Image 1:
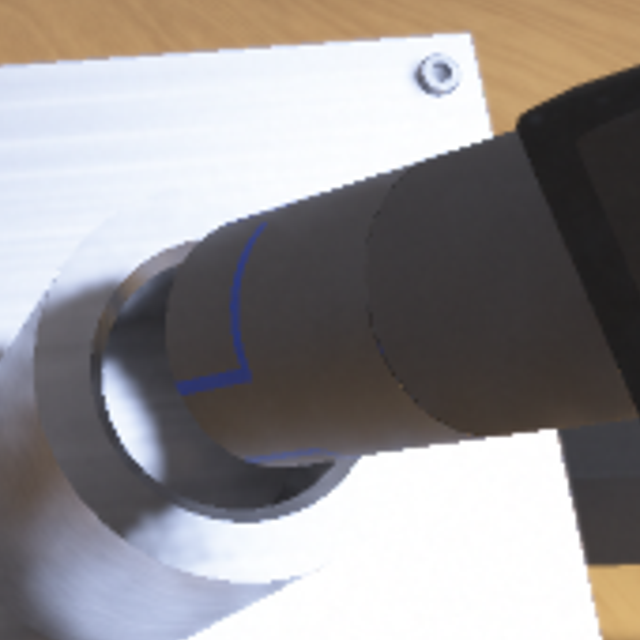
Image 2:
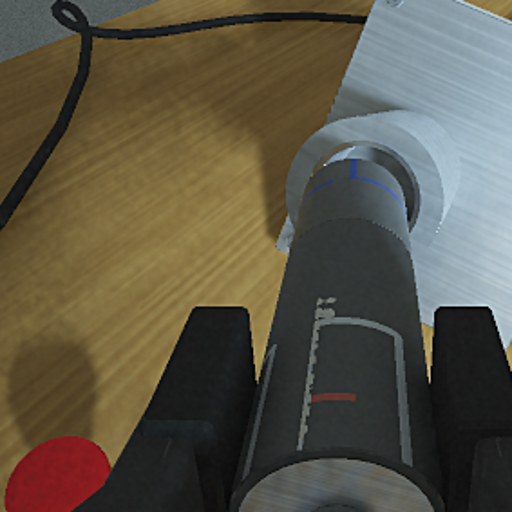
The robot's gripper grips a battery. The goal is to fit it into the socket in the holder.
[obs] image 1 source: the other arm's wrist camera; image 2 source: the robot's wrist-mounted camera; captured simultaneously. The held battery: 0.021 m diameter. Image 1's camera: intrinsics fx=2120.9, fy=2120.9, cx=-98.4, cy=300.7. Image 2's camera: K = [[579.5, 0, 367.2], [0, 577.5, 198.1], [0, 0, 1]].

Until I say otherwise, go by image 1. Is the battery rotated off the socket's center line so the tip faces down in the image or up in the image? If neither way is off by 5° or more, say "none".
Up
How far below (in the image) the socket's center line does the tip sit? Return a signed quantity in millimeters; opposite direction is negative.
-0.6
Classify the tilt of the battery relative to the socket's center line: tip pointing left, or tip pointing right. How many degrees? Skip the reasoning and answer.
19° left
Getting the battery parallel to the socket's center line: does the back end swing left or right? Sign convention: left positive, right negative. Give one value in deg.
+19
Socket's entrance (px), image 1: [235, 377]
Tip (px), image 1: [269, 341]
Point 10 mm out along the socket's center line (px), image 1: [268, 346]
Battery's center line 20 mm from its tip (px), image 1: [428, 304]
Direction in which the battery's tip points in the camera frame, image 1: [-0.44, 0.15, 0.89]
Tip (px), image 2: [353, 205]
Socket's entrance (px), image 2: [362, 198]
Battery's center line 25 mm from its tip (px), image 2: [350, 271]
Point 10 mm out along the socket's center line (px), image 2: [350, 207]
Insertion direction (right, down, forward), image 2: [0.23, -0.18, 0.96]
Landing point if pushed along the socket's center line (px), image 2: [364, 197]
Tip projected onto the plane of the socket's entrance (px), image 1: [237, 370]
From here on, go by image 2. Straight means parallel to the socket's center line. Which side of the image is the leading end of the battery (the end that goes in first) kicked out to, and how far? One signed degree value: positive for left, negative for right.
13°
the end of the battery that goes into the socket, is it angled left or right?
left
